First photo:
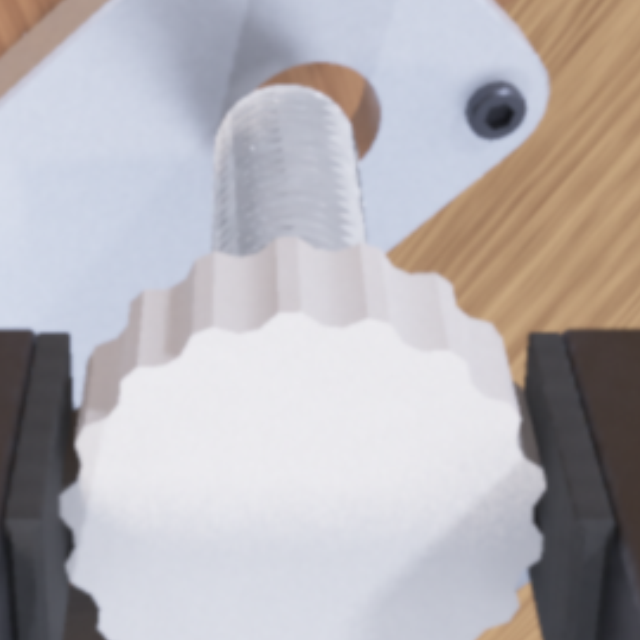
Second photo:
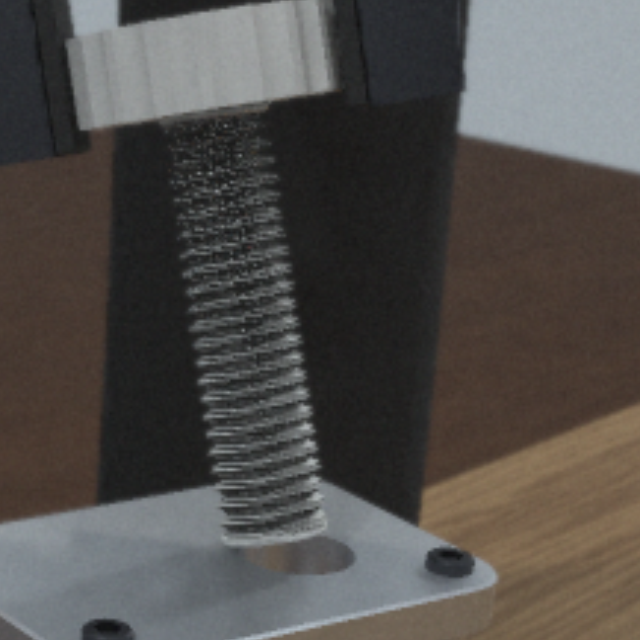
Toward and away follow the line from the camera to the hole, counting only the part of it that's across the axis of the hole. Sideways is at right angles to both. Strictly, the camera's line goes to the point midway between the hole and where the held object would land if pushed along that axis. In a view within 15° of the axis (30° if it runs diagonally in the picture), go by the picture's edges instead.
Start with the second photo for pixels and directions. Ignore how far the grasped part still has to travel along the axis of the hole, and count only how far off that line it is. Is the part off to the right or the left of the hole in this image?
The left
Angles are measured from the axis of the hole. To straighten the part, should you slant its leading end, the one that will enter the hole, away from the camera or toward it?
away
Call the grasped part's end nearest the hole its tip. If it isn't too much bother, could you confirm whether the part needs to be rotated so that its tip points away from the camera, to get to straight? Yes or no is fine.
Yes
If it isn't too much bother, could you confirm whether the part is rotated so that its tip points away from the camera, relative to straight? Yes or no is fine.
No
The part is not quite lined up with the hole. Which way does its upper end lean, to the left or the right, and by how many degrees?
To the left, 14°
